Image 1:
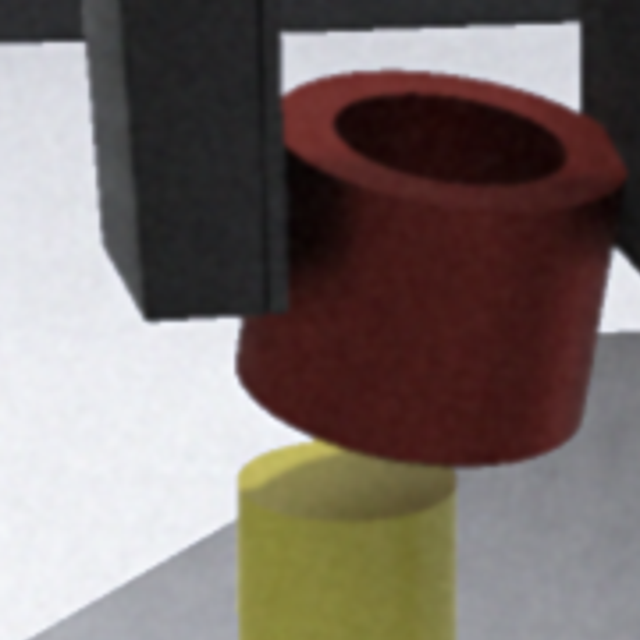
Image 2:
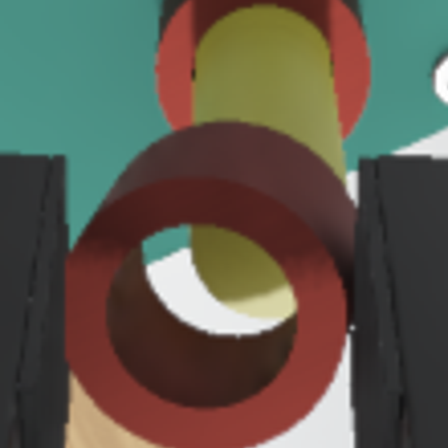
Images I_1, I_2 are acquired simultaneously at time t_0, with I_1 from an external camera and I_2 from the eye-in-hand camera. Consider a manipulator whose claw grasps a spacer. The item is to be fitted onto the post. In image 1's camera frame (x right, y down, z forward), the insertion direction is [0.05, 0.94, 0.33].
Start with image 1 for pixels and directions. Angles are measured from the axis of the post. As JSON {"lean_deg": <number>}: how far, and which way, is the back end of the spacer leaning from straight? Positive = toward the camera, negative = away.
{"lean_deg": 3.3}
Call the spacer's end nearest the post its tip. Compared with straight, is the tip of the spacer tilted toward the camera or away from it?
The tip is tilted 3.3° away from the camera.
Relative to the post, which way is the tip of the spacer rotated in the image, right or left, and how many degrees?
Left, 8.5 degrees
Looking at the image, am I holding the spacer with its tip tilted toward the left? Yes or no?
Yes
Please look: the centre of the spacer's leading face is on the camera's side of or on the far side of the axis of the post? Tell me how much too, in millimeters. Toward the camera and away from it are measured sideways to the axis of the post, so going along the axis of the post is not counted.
1.3 mm to the camera's side
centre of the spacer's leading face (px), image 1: (407,391)
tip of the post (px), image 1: (346,479)
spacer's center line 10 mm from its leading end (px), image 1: (431,251)
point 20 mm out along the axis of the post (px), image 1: (345,191)
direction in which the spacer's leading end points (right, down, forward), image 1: [-0.09, 0.91, 0.40]
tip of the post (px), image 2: (272,243)
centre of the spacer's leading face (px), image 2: (230,250)
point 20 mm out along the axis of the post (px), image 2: (277,337)
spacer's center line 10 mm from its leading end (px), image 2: (214,287)
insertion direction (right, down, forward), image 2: [0.03, -0.39, 0.92]
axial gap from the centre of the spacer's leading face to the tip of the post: 6.7 mm
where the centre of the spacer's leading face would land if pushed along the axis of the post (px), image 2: (230,221)
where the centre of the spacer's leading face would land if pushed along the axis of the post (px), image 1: (407,487)
